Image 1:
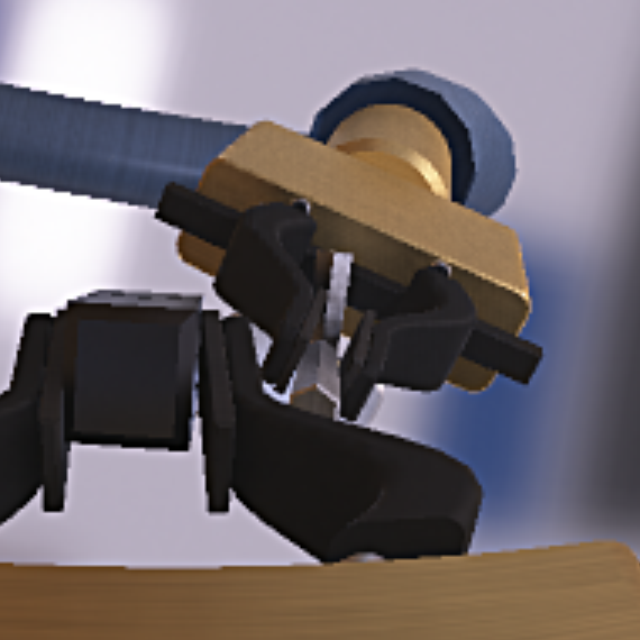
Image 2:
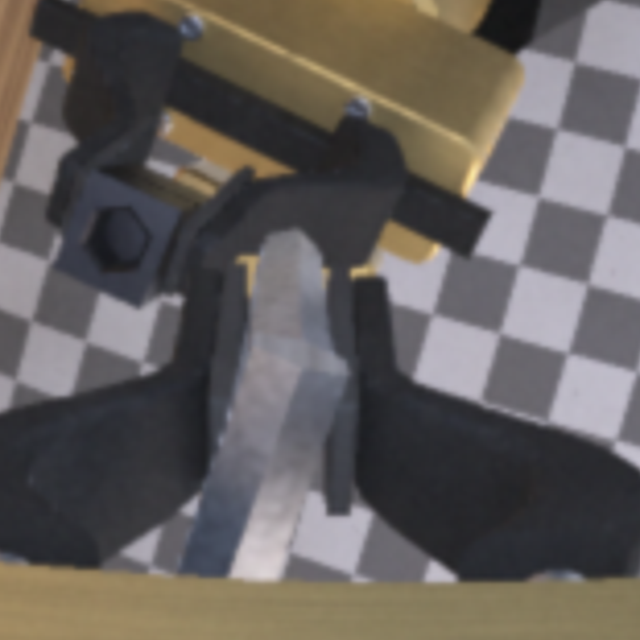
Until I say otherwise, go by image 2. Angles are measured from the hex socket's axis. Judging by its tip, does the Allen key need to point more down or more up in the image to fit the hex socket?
down
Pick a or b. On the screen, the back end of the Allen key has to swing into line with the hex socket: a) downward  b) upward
b
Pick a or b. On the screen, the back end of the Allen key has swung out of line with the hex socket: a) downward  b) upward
a
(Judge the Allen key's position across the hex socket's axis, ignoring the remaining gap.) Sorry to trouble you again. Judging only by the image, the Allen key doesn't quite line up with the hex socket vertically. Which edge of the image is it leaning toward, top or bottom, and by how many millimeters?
Bottom, 1.3 mm
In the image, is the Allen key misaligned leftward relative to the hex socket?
No
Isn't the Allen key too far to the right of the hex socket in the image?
Yes
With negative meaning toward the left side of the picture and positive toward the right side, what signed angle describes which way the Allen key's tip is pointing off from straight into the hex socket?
-6°
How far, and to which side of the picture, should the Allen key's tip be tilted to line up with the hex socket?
6° to the right
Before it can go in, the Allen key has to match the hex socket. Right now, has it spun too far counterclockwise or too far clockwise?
counterclockwise
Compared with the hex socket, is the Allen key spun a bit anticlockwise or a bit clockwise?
anticlockwise
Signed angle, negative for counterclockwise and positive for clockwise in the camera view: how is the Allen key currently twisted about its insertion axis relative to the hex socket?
-5°
